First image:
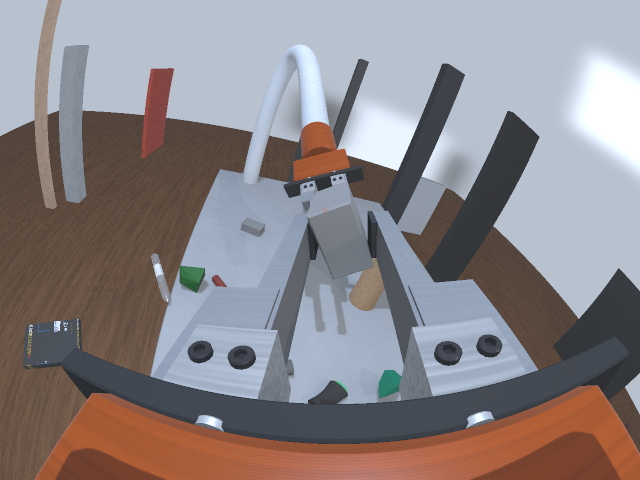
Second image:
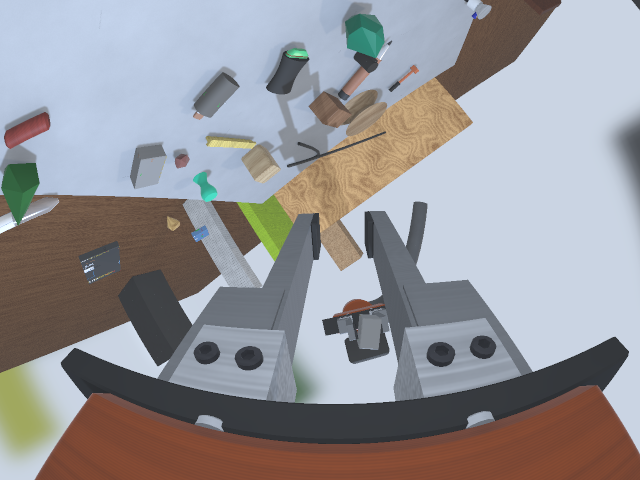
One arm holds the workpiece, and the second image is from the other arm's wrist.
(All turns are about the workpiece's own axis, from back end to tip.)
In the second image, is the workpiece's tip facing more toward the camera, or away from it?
toward

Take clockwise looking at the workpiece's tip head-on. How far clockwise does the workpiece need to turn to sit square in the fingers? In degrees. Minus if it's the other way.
-18

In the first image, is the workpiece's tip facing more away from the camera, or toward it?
away

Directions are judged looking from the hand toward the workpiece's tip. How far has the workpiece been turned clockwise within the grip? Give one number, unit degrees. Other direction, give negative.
-18

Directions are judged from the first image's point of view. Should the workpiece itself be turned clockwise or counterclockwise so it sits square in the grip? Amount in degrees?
clockwise, 18°
